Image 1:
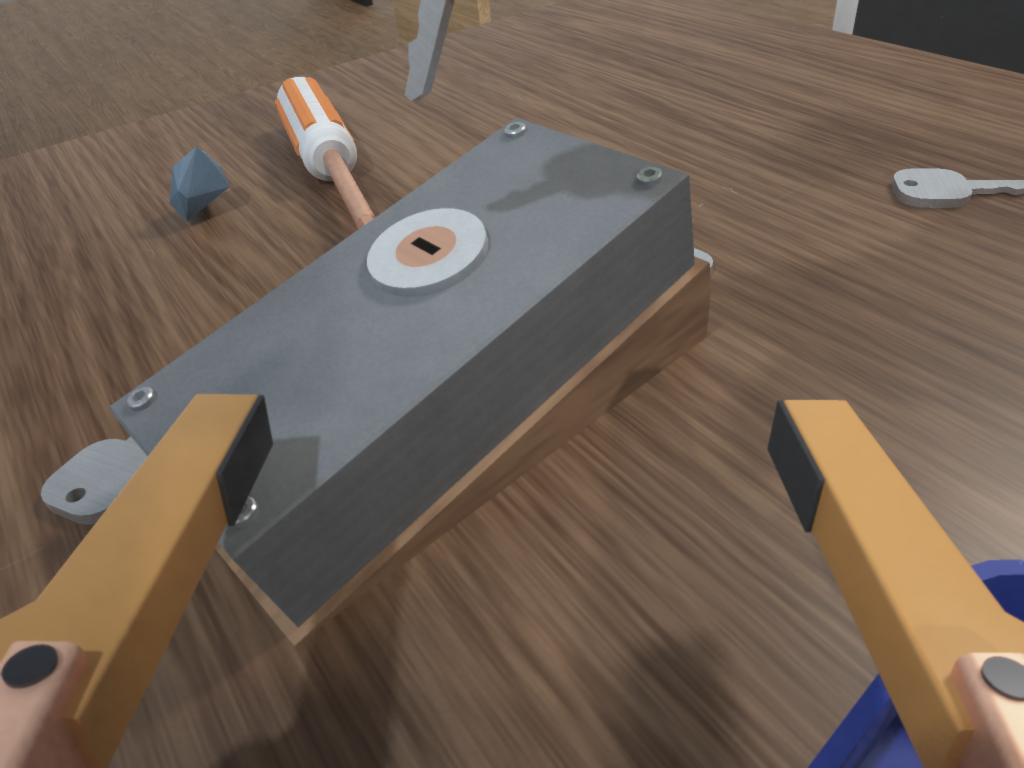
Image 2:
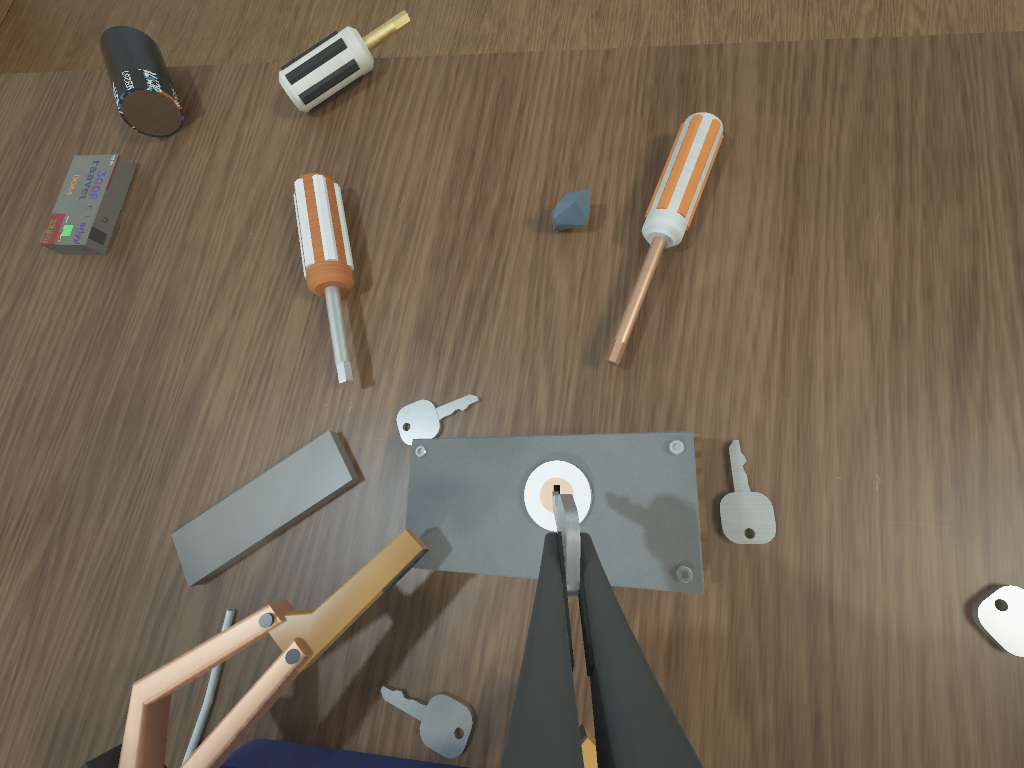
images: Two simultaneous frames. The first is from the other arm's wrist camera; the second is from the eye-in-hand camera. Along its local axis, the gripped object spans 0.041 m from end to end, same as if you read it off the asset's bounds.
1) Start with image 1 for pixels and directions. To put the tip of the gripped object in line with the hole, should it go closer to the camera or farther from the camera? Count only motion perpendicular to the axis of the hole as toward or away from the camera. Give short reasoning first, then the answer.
Image 1: leading end at (411, 97), hole at (425, 246)
Image 2: leading end at (555, 494), hole at (556, 495)
Let g be the gap along the axis, d the offset away from image 1's camera, and s the offset to the right in image 1
s ≈ 6.9 mm
In image 1 it looks 24.9 mm out along the axis: 0.82 g + 0.57 d - 0.02 s = 24.9
In image 2 it looks -0.1 mm across the axis (down is positive): -0.9 d + 0.43 s = -0.1
Solving: g = 28.2 mm, d = 3.4 mm
Answer: closer
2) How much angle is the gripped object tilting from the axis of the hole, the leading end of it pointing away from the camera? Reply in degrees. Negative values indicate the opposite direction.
10
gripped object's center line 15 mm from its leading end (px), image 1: (431, 15)
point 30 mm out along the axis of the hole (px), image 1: (373, 108)
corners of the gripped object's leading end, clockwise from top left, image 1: (404, 94), (412, 93), (419, 100), (411, 101)
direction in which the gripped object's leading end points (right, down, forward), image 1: [-0.31, 0.63, 0.71]
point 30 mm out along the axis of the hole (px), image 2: (528, 492)
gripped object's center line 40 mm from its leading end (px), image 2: (572, 563)
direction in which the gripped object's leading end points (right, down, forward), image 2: [0.00, -0.12, 0.99]
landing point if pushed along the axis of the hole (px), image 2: (577, 496)
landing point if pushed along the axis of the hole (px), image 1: (454, 225)
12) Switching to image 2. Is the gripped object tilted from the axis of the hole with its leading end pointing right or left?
left
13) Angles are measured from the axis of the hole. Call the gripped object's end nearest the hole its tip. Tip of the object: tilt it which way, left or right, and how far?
20° to the right
